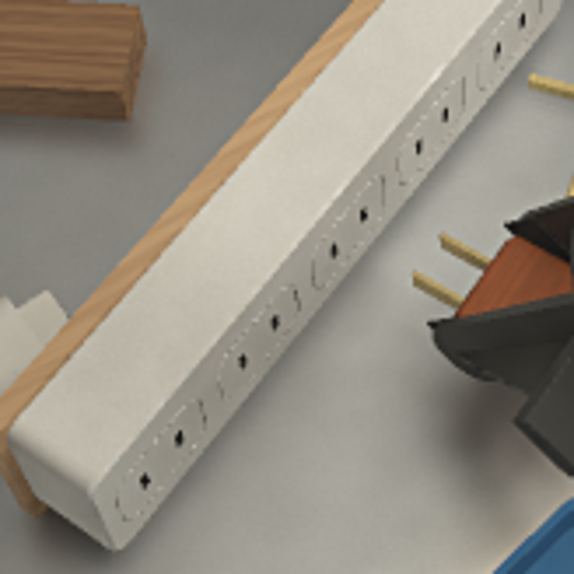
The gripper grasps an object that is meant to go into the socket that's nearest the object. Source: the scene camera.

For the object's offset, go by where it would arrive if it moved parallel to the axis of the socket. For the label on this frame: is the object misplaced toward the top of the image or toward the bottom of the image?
Top
